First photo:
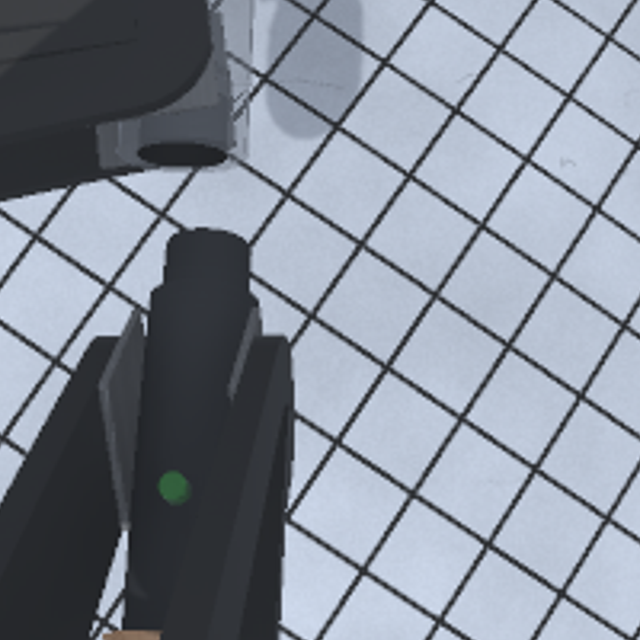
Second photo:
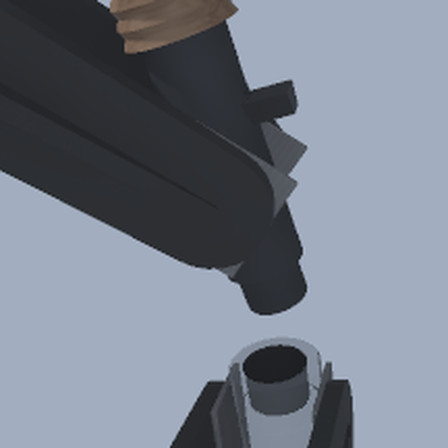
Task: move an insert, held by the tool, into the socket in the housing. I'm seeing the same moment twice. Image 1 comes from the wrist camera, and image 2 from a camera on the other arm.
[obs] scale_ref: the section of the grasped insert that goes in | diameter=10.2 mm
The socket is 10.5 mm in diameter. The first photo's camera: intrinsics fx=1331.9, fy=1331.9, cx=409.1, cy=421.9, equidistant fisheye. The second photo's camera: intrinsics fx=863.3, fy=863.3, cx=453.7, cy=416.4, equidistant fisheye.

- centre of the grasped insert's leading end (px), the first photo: (209, 245)
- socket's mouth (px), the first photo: (182, 155)
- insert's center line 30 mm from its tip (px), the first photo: (189, 491)
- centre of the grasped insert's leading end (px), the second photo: (278, 297)
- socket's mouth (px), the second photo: (274, 363)
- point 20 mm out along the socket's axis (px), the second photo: (259, 258)
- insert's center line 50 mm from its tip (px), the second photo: (174, 8)
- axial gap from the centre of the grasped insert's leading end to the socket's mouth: 11 mm
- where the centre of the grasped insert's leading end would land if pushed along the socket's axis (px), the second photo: (286, 351)
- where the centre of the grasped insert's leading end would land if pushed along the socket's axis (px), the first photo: (212, 158)
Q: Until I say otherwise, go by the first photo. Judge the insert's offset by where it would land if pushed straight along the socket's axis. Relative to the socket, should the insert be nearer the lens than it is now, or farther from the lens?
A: Nearer
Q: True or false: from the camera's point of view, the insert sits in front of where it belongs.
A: False
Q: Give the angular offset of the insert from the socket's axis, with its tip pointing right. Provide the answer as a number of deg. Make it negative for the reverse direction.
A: 3
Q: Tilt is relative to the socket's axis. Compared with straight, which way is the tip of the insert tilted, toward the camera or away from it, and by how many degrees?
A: Away from the camera, 11°
